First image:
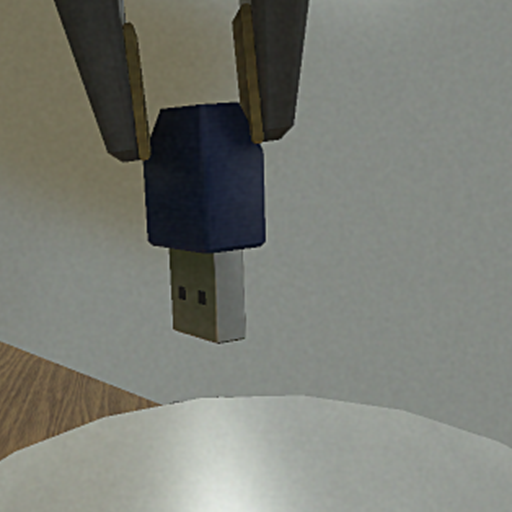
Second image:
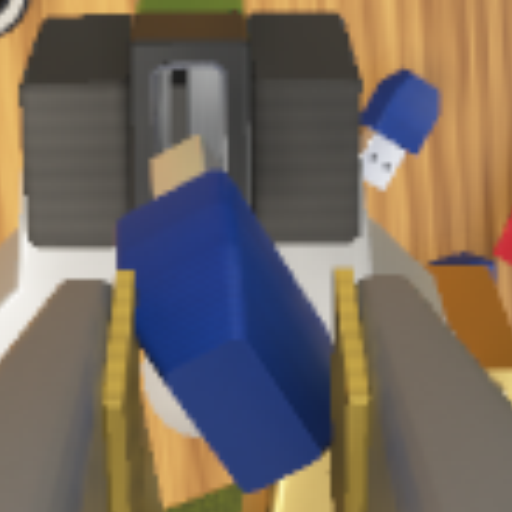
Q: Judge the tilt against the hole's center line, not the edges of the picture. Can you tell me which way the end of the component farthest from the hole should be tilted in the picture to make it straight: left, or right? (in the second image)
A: Left
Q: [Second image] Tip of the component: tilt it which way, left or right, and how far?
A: 3.8° to the right
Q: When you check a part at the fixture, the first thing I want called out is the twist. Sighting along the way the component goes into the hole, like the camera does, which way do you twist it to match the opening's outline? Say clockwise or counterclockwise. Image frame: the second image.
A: clockwise
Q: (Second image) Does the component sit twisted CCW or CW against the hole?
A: It sits twisted 29.2° CCW.
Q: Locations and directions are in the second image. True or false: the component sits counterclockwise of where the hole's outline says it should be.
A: True.
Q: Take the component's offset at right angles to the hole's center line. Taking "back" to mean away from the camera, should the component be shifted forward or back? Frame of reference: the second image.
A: forward
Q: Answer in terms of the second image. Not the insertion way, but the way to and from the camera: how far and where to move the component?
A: 2.3 mm closer to the camera
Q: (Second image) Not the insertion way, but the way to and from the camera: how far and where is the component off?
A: 2.3 mm too far from the camera
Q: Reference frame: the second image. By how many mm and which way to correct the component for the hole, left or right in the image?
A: 1.9 mm left
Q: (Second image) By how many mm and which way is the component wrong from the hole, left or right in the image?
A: 1.9 mm right
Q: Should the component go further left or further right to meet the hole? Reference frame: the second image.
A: left
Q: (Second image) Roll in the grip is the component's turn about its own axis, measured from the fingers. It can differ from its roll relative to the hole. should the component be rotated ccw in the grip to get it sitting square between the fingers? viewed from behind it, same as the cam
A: no
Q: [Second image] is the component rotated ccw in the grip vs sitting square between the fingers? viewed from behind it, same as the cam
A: yes
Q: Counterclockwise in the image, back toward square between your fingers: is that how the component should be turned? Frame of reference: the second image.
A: No
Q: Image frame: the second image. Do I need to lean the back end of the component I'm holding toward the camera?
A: Yes.
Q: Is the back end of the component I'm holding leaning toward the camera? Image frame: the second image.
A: No.
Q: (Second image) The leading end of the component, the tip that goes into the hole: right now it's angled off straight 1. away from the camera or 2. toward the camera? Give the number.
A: 2
